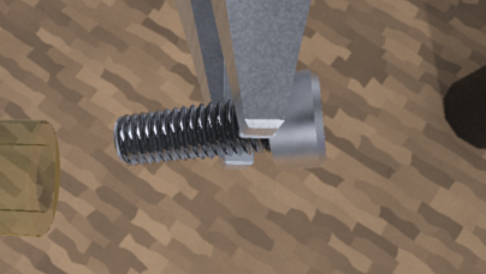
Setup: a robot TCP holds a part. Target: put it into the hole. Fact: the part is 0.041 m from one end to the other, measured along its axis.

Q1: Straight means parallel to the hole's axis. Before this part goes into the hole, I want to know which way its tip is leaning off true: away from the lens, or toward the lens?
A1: Away from the lens
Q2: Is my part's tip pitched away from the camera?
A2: Yes.
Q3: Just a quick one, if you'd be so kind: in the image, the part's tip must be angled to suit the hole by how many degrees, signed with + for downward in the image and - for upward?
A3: -7°
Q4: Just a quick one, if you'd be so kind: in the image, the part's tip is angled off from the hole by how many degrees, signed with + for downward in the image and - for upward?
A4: +7°
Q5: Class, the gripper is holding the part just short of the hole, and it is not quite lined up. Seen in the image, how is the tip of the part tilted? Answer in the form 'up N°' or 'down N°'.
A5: down 7°
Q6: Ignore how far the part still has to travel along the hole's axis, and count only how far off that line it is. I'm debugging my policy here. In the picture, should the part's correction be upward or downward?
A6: Downward
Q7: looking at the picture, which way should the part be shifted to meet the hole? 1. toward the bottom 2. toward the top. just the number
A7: 1
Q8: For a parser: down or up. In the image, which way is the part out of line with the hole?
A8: up
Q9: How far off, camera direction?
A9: 21.7 mm too far from the camera.
